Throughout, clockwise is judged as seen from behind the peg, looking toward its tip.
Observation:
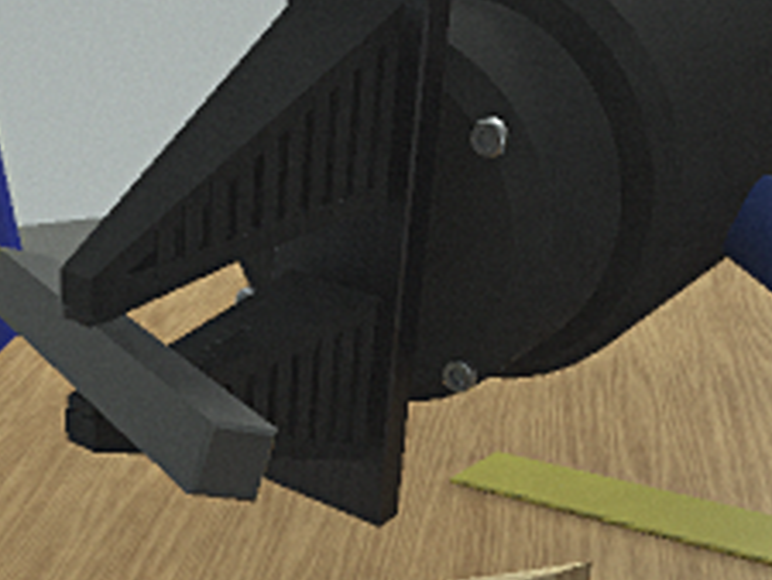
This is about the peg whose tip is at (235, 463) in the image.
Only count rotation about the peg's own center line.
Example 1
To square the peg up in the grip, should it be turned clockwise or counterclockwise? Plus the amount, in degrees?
19° clockwise
